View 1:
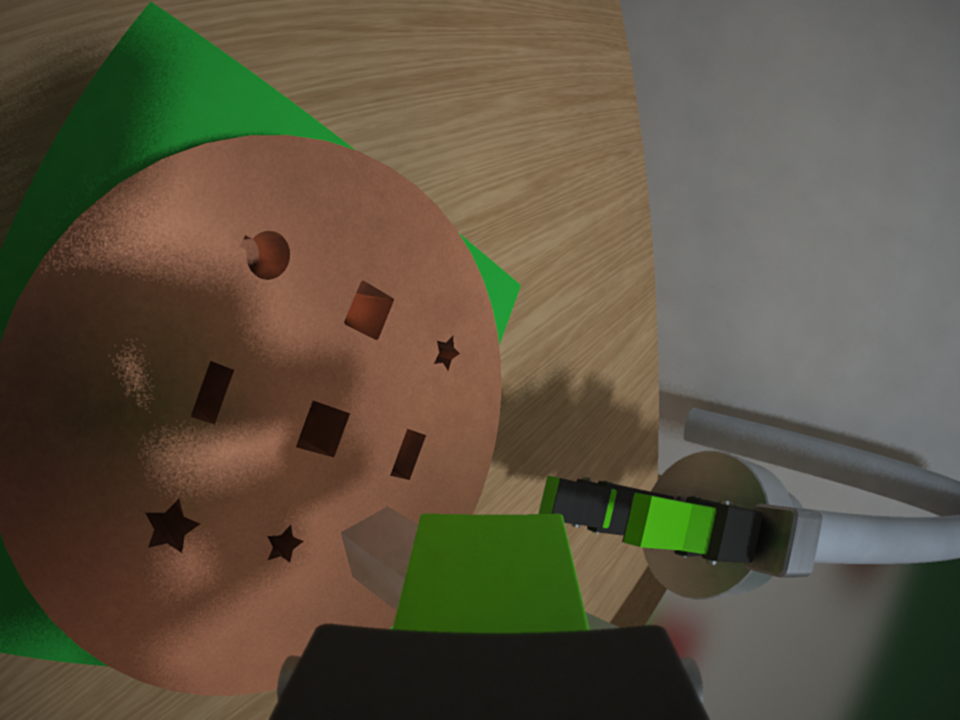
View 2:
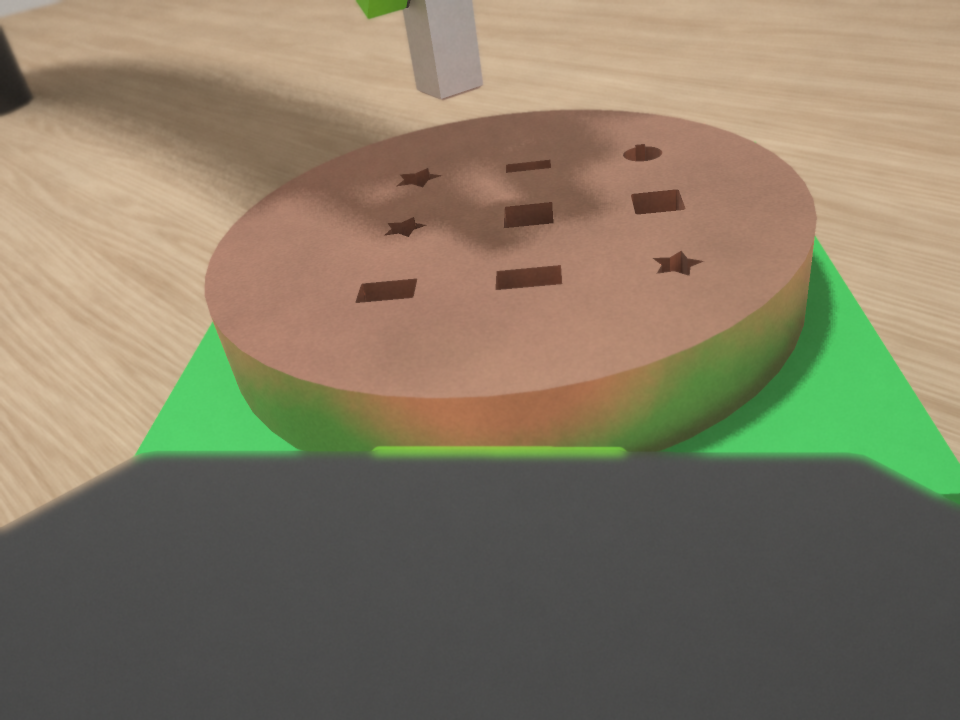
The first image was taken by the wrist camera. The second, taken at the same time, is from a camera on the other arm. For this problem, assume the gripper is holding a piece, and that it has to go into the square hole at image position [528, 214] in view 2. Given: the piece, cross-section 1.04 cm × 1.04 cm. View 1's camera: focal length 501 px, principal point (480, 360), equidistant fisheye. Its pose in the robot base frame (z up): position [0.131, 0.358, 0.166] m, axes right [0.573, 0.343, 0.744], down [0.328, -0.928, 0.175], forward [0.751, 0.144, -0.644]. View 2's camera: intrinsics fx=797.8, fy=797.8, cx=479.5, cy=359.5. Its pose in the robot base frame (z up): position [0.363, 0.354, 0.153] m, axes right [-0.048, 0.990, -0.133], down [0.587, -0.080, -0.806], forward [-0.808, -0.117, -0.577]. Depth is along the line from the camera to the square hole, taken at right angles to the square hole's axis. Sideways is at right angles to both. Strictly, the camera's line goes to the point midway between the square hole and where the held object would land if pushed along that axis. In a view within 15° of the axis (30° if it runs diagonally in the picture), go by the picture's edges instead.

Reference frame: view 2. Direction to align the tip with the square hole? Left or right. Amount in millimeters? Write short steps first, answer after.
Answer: Tip at (450, 90), square hole at (528, 214)
Gap along the axis ≈ 28.7 mm
Pushed straight in, it lands at (469, 214)
Its miss has a component of 58.6 px left
Scale that way ≈ 4.36 px/mm
Offset = 58.6 / 4.36 = 13.4 mm
Answer: 13.4 mm right
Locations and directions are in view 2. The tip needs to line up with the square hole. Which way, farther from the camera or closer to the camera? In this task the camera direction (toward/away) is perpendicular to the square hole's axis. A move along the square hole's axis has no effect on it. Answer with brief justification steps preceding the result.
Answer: View 2: tip at (450, 90), square hole at (528, 214)
View 1: tip at (367, 540), square hole at (323, 429)
Let g be the gap along the axis, d the offset away from view 2's camera, and s the offset to the right in view 2
s ≈ -13.4 mm
In view 2 it looks 27.7 mm out along the axis: 0.9 g + 0.43 d + 0.02 s = 27.7
In view 1 it looks 15.9 mm out along the axis: 0.59 g - 0.79 d - 0.2 s = 15.9
Solving: g = 28.8 mm, d = 4.8 mm
Answer: Closer
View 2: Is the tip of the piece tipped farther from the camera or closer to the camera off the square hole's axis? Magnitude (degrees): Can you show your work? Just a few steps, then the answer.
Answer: If it were straight, the piece would be seen about 74° from end-on
It's seen about 74° from end-on
Its rear end leans 74 - 74 = 0°
Answer: 0°
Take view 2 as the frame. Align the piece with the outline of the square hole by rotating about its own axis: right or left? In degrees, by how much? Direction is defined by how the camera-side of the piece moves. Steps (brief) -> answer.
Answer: Across its tip, its midline runs from (432, 96) to (467, 84)
Matched to the square hole, that would run from (429, 93) to (471, 88)
So it's rolled about 36° right
Answer: 36° left
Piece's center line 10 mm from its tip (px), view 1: (403, 564)
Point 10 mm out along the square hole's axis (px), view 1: (348, 443)
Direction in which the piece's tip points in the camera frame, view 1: [-0.74, -0.17, 0.65]
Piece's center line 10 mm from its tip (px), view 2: (442, 41)
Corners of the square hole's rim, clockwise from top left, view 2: (504, 206), (552, 201), (553, 223), (503, 228)
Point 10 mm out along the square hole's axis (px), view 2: (524, 173)
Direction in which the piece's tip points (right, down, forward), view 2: [0.13, 0.81, 0.57]
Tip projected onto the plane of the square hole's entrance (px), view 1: (291, 483)
